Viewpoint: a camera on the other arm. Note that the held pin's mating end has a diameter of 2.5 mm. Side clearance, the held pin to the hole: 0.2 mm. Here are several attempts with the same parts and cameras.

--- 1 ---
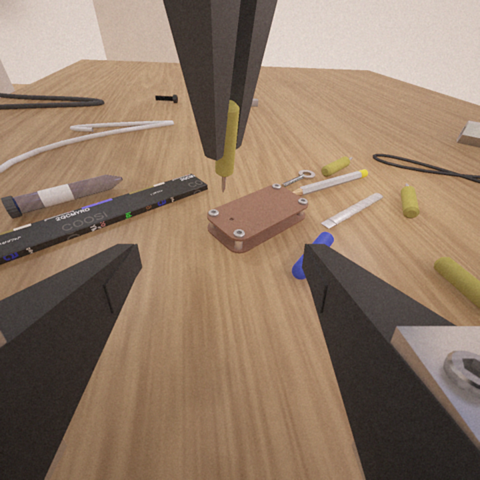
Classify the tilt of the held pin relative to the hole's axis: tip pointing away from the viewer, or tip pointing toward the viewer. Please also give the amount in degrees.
10 degrees away
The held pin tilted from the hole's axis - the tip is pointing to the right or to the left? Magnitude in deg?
2 degrees left
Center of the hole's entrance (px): [231, 218]

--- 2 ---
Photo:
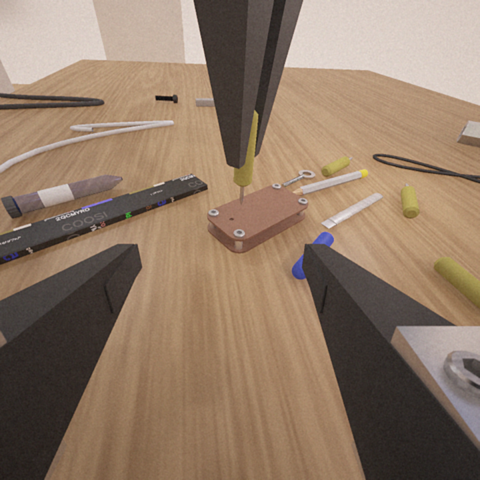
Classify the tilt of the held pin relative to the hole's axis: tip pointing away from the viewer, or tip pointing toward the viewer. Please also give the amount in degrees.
0 degrees
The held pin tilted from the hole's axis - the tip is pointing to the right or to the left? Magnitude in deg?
0 degrees
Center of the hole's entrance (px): [231, 218]

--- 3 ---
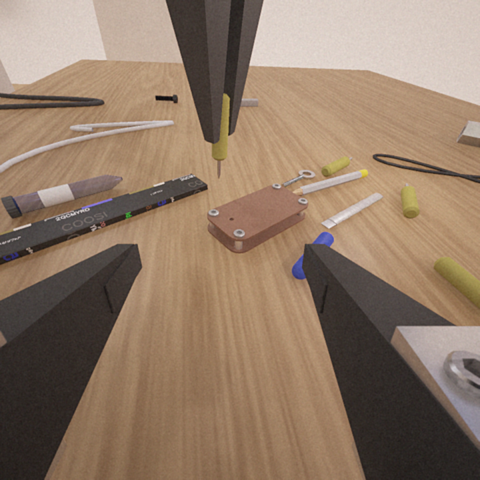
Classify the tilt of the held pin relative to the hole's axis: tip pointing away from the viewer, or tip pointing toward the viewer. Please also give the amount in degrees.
4 degrees toward
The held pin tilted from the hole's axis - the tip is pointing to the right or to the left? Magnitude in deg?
1 degree left
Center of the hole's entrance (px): [231, 218]

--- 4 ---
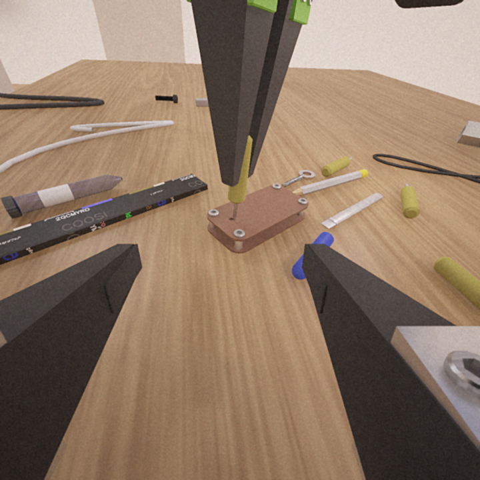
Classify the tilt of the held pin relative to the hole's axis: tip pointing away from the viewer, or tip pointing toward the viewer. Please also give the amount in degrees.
4 degrees toward
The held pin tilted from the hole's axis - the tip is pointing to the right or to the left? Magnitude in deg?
3 degrees left
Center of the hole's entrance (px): [231, 218]

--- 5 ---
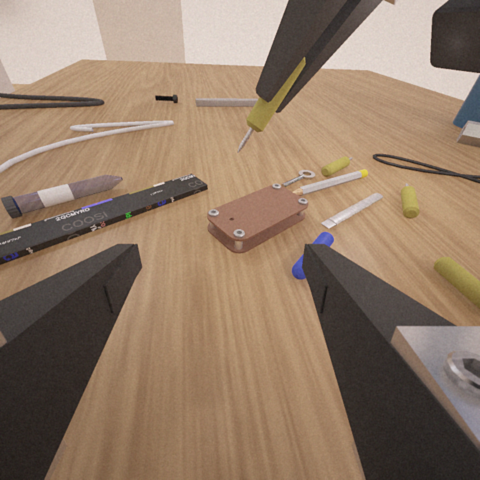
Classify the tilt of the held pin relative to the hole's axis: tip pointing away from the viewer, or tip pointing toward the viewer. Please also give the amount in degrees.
17 degrees toward
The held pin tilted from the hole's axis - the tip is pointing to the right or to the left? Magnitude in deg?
30 degrees left
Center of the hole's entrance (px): [231, 218]

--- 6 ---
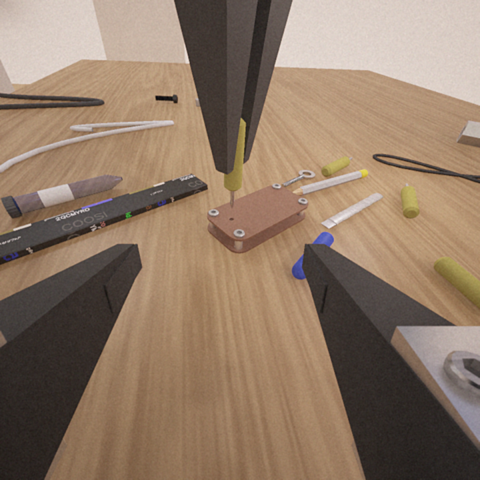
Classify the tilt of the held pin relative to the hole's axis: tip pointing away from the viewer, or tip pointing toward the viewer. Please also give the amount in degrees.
0 degrees
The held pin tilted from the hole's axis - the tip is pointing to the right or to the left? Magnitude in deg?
0 degrees
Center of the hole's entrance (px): [231, 218]

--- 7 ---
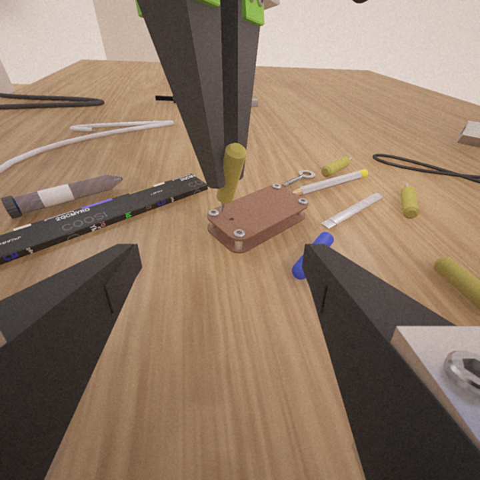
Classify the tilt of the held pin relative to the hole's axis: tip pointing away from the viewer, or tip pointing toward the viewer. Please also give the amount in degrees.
18 degrees away
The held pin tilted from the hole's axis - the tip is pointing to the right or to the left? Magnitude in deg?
9 degrees left
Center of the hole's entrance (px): [231, 218]

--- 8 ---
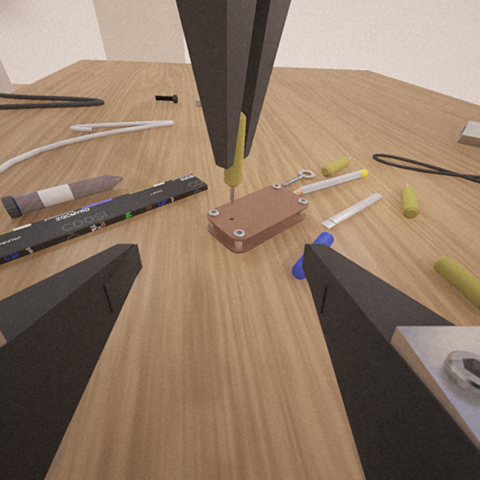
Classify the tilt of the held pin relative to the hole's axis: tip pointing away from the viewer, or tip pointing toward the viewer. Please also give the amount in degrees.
0 degrees
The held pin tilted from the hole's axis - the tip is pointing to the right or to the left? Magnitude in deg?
0 degrees
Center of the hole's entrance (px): [231, 218]
